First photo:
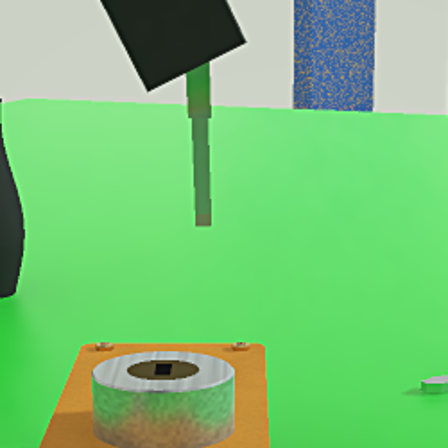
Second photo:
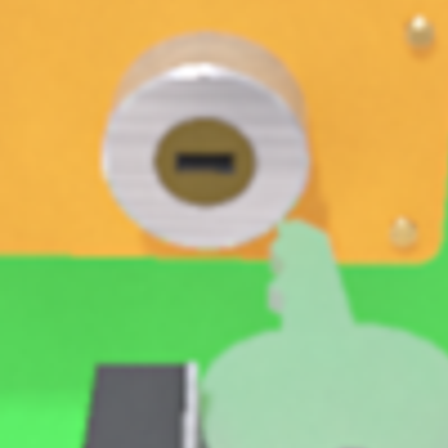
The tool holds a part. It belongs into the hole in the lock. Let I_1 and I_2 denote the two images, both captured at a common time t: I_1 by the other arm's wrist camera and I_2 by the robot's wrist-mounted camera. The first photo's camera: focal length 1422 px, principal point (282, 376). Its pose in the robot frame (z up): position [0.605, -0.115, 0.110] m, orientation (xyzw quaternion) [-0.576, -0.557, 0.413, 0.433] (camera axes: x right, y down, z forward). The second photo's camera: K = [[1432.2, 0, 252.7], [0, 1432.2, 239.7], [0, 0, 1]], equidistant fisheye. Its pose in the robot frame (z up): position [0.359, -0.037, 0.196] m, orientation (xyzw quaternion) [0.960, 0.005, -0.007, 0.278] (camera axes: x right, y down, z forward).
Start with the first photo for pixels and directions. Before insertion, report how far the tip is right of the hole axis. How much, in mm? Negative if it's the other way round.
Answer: 8
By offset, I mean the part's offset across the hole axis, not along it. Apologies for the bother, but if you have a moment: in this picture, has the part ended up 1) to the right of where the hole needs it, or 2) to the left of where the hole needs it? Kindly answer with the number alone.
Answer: 1
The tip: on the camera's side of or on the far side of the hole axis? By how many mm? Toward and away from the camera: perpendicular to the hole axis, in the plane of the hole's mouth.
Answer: 11 mm to the camera's side
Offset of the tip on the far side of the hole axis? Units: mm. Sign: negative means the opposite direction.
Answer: -11
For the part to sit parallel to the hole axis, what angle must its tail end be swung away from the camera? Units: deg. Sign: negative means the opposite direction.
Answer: 8
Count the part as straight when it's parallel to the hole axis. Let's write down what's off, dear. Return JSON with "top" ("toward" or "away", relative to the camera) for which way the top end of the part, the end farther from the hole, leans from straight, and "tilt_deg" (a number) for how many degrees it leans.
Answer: {"top": "toward", "tilt_deg": 8}
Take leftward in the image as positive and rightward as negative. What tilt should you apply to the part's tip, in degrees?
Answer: 2°
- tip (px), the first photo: (203, 224)
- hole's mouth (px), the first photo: (163, 369)
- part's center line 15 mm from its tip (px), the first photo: (200, 139)
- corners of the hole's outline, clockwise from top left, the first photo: (156, 364), (172, 364), (170, 375), (153, 375)
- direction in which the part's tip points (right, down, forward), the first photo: [0.01, 0.91, 0.41]
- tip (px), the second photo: (287, 231)
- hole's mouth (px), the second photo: (205, 162)
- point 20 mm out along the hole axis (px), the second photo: (197, 246)
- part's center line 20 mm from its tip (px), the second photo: (316, 344)
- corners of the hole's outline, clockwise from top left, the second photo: (175, 151), (235, 153), (235, 173), (175, 172)
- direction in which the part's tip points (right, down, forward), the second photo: [-0.12, -0.55, 0.83]
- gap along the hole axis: 29 mm
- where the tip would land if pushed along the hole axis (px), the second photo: (286, 108)
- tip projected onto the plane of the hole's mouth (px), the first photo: (205, 385)
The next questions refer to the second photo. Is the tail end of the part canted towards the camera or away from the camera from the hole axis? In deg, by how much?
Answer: 1 degree away
